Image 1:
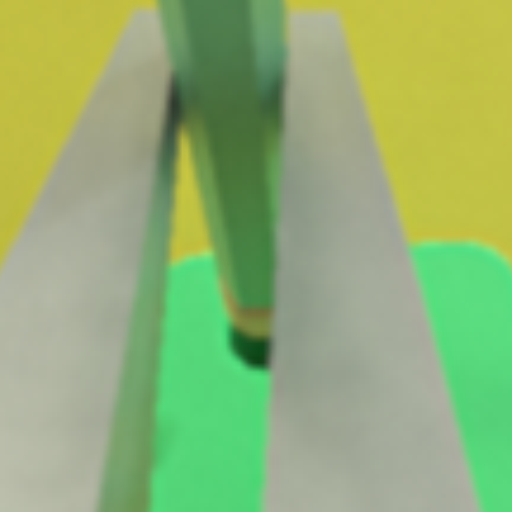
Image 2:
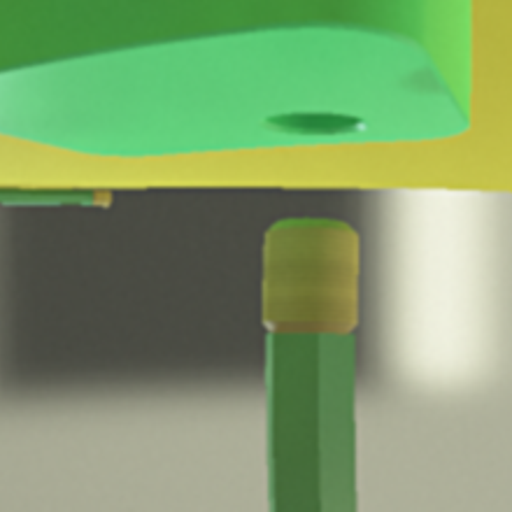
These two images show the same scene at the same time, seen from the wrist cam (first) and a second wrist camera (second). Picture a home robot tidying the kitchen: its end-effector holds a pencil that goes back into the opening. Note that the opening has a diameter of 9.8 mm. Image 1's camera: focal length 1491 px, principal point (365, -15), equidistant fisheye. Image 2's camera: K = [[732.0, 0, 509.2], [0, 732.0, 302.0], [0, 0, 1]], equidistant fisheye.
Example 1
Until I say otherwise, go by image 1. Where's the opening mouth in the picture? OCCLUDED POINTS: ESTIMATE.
(266, 332)

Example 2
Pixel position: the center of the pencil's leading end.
(263, 301)

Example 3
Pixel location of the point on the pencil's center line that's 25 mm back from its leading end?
(253, 230)

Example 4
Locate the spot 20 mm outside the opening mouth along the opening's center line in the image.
(260, 264)

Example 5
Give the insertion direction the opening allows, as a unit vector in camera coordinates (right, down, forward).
[-0.03, 0.58, 0.81]

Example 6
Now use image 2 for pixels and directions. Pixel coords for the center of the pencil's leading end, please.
(312, 225)

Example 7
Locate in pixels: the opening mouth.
(314, 124)

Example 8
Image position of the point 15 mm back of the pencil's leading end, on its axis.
(309, 382)

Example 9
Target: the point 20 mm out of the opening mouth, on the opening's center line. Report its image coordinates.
(312, 331)

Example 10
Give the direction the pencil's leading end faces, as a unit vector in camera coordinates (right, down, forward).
[0.00, -1.00, 0.08]

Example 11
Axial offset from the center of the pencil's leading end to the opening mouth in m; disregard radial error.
0.010 m

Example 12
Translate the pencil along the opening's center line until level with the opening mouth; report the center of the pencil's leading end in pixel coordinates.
(314, 124)

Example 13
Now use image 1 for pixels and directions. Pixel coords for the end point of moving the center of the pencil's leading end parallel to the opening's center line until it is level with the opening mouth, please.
(266, 332)

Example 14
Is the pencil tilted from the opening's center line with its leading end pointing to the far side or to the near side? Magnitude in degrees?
far side, 6.7°

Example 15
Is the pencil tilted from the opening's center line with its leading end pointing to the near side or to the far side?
far side

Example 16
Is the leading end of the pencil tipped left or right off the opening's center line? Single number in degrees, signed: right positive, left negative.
+0.9

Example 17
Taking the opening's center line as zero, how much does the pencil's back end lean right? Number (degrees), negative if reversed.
-0.9

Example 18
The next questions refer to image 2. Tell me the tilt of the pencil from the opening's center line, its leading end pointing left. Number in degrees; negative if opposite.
-1.6
